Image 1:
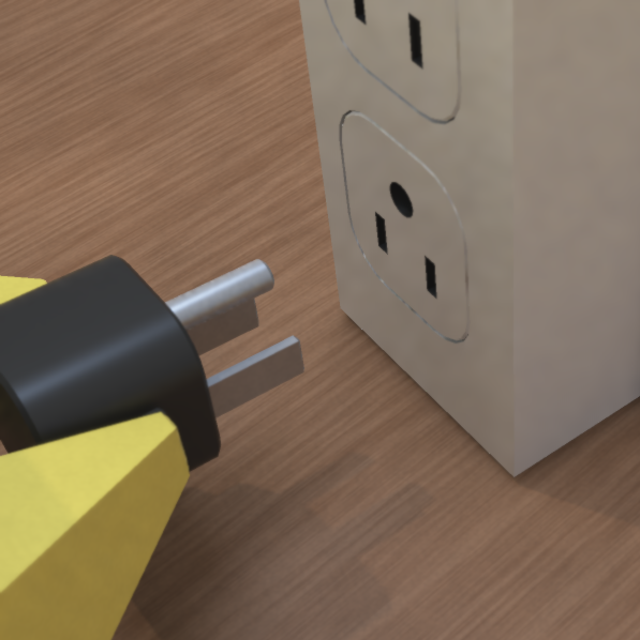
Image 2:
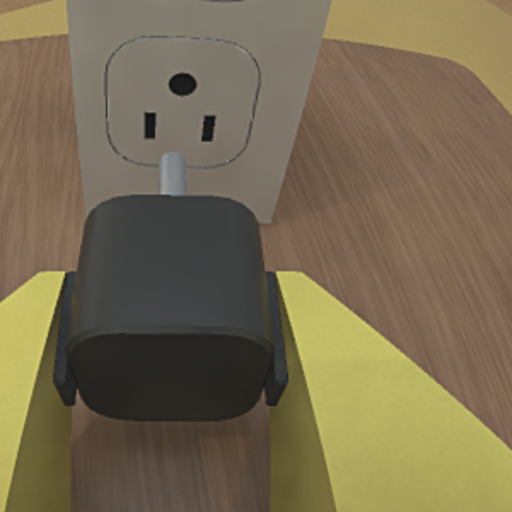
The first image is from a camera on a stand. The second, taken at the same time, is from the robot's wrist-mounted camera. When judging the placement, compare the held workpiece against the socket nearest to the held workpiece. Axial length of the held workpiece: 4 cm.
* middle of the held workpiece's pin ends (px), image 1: (272, 303)
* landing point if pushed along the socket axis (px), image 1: (398, 237)
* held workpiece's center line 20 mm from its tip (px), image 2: (171, 269)
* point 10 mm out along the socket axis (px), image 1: (348, 259)
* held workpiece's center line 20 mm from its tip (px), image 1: (148, 364)
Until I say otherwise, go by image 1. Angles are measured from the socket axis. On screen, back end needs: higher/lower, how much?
Lower, 2°
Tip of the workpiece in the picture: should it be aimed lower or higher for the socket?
higher
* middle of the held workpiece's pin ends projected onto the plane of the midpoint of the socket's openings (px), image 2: (172, 117)
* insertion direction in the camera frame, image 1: [0.77, -0.47, 0.42]
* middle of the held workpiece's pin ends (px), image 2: (172, 186)
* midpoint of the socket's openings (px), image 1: (403, 229)
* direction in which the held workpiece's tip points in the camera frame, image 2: [0.01, -0.85, 0.53]
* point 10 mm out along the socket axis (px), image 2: (181, 135)
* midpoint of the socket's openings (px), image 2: (180, 107)
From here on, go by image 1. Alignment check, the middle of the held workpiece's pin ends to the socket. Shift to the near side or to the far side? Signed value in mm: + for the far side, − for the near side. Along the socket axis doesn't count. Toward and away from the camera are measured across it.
-3.1
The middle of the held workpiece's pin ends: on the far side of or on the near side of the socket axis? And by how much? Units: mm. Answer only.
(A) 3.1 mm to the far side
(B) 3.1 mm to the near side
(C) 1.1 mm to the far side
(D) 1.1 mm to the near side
A
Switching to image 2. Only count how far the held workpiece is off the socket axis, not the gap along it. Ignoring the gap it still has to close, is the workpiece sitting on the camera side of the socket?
No
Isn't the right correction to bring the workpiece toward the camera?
Yes
